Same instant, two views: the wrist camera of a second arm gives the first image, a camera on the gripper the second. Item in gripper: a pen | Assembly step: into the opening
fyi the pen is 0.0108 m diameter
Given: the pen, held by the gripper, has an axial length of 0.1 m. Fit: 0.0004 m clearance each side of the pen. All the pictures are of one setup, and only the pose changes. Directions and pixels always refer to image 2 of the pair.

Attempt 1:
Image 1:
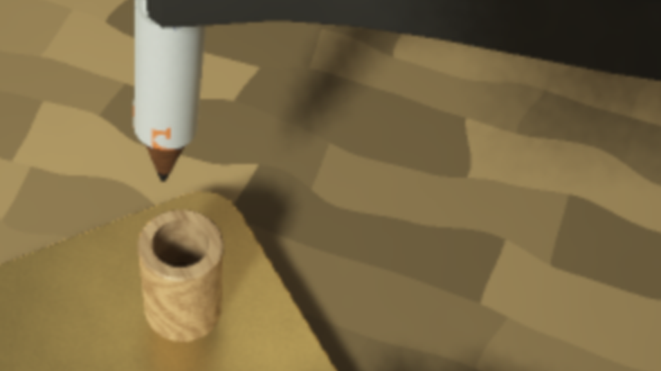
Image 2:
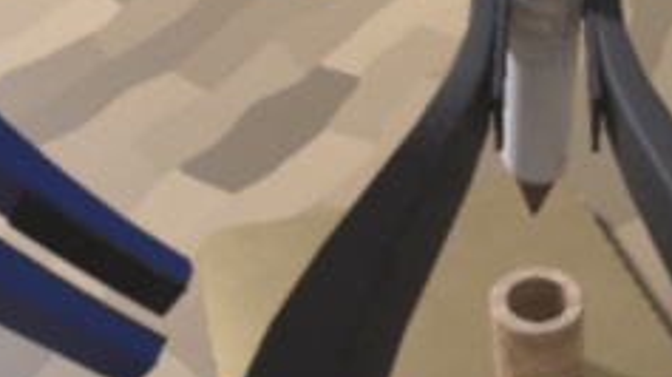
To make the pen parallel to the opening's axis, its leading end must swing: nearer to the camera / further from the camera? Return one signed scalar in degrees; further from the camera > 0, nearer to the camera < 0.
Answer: -4

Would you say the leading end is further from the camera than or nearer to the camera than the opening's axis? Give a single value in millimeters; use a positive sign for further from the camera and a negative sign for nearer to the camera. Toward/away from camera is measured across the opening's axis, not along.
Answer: 3

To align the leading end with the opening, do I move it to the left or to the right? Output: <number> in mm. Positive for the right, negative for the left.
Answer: 0

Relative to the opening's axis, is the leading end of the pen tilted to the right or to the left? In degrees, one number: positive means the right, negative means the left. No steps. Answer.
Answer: -3

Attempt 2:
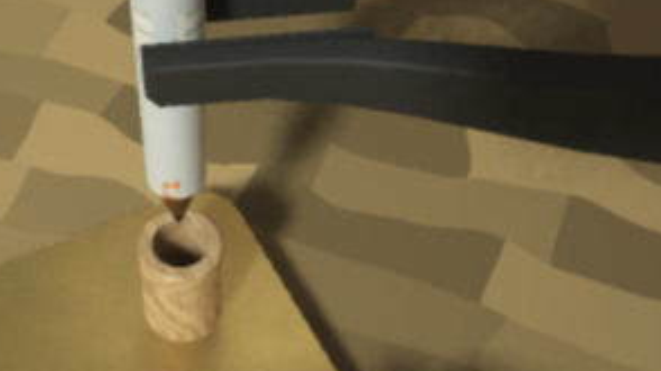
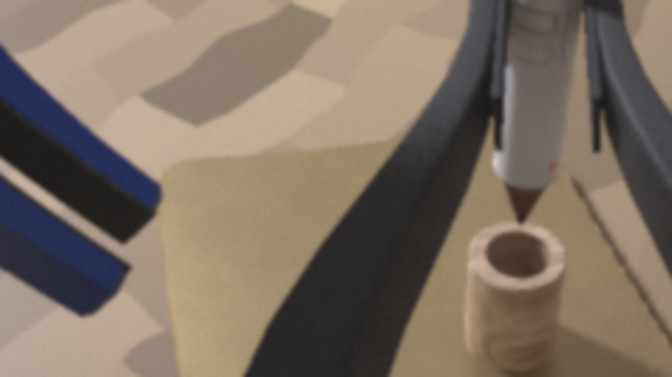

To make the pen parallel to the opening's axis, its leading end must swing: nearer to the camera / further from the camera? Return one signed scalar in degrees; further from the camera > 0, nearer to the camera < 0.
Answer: 0

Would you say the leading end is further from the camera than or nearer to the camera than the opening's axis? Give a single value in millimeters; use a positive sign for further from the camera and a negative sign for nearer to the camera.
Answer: 0

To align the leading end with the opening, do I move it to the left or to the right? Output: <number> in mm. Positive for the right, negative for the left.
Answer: 0

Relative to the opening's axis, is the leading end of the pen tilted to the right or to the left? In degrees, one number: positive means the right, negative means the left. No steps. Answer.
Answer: 0

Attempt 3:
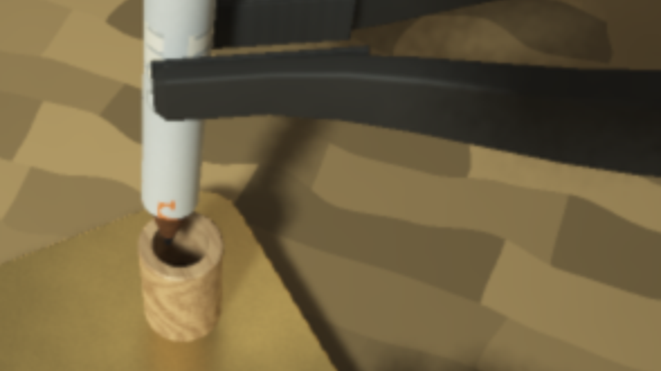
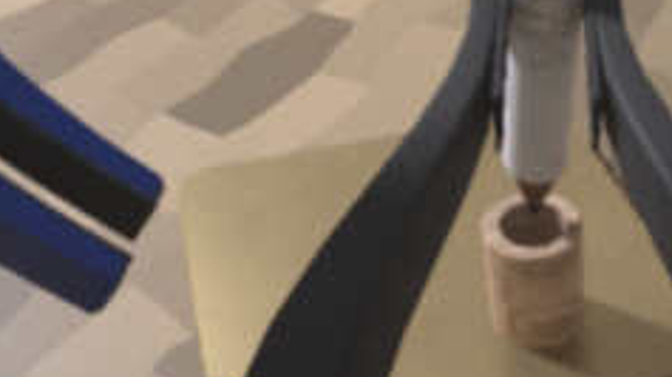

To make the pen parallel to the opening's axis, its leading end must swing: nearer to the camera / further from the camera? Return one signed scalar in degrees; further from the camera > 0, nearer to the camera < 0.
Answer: -4

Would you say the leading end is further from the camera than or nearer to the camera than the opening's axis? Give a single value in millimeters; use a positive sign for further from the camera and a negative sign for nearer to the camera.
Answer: 2

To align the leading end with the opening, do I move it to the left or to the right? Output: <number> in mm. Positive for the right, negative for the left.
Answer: 0

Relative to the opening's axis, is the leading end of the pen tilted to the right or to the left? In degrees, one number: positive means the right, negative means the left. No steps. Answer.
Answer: -4
